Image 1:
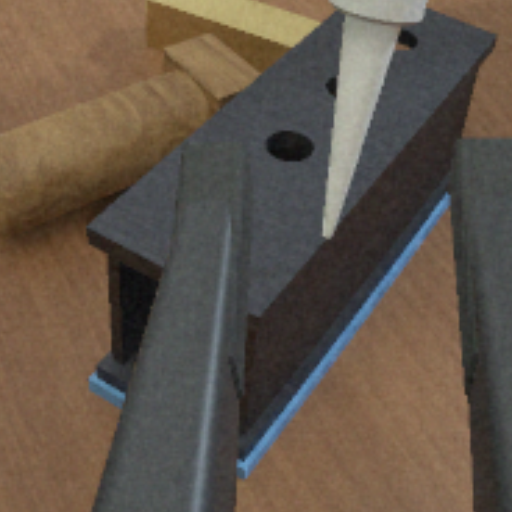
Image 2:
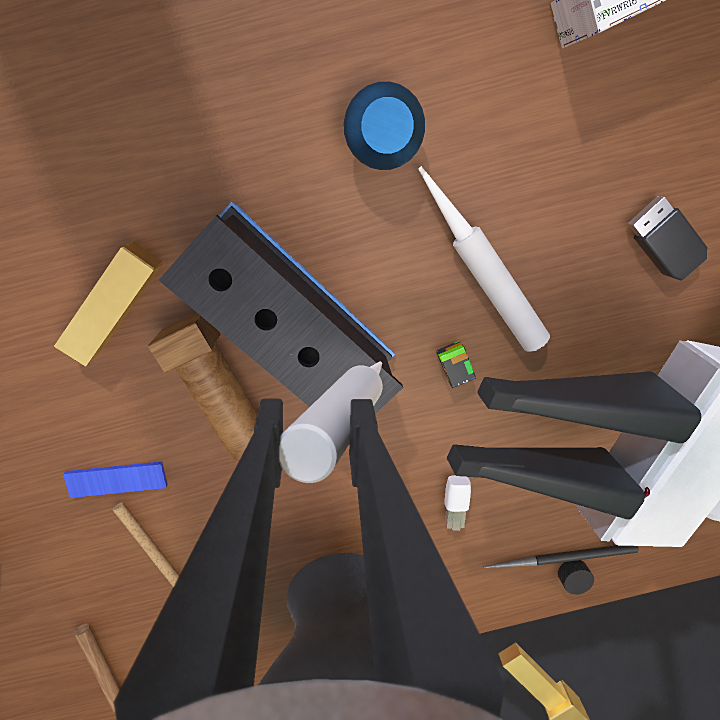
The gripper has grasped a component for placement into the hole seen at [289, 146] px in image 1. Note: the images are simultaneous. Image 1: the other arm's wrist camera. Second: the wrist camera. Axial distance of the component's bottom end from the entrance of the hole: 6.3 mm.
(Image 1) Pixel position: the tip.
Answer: (327, 235)

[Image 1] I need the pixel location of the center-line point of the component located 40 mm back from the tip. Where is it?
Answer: (370, 31)

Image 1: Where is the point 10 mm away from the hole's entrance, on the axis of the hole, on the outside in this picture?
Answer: (293, 109)

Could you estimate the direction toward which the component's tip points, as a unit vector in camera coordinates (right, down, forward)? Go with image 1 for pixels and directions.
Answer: [-0.19, 0.91, 0.36]

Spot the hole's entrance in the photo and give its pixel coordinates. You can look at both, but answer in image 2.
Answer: (308, 357)

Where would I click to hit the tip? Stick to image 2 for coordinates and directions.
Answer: (380, 363)

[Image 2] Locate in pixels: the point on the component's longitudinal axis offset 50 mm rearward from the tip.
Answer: (359, 389)

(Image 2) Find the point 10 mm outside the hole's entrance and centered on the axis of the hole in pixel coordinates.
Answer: (308, 364)

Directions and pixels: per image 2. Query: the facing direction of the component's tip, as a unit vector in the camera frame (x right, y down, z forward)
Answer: [0.20, -0.19, 0.96]

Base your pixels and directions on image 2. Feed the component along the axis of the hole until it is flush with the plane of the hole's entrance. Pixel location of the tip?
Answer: (378, 359)

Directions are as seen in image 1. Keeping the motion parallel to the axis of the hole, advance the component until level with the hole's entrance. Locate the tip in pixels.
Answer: (323, 258)

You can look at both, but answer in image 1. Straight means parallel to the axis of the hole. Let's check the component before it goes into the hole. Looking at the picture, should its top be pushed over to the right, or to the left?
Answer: Left

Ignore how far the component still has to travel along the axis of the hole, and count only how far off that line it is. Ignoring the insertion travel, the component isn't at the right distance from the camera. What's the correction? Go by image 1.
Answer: Move it farther from the camera.

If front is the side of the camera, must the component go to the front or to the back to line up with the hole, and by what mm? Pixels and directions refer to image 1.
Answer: To the back, 32.7 mm.

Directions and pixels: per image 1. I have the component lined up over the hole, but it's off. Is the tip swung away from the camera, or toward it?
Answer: Toward the camera.

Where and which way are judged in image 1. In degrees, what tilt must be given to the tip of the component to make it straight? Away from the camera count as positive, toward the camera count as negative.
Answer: +18°

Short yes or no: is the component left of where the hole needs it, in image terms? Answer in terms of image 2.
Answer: No
